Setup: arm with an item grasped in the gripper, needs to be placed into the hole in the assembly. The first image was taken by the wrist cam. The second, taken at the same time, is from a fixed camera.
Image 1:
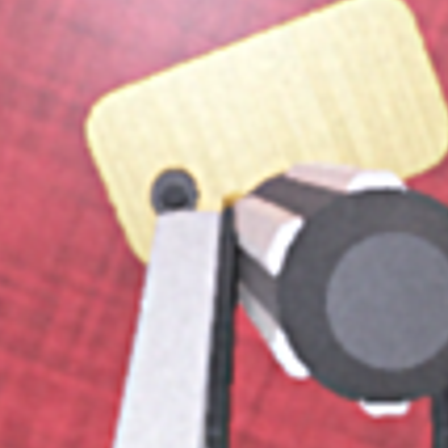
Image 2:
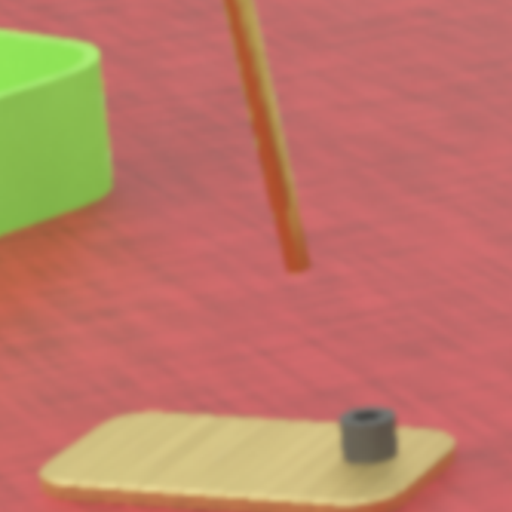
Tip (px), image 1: (233, 204)
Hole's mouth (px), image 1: (174, 197)
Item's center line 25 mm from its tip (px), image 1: (248, 212)
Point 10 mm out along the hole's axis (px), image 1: (173, 207)
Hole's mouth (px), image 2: (367, 415)
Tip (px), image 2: (298, 270)
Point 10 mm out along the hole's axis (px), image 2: (361, 350)
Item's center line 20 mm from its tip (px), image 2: (269, 140)
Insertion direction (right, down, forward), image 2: [0.11, 0.90, 0.41]
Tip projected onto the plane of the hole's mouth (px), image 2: (311, 409)
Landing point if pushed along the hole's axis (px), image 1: (230, 182)
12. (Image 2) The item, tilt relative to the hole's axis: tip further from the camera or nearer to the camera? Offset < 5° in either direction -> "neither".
neither
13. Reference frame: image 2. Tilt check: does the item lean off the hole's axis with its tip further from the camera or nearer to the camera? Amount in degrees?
2° further
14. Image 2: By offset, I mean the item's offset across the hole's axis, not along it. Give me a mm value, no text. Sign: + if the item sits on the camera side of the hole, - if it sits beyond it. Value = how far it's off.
-5
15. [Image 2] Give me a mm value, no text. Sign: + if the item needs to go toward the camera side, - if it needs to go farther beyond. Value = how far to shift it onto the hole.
5
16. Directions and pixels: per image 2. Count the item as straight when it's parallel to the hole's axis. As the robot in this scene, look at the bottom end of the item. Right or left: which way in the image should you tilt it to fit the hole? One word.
left
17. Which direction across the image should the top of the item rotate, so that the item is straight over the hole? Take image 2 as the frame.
Right
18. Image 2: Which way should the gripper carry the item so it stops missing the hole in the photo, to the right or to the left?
It should carry it to the right.
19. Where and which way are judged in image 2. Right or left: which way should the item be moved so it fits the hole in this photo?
right
